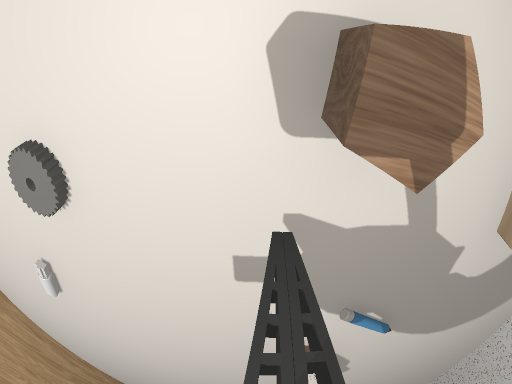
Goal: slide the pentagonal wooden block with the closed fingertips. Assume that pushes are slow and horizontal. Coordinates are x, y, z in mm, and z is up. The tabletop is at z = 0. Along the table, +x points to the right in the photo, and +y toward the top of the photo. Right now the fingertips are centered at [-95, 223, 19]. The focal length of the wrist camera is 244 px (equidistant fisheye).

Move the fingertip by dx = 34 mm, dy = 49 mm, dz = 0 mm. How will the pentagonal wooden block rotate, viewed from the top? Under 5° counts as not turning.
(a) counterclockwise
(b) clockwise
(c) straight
c
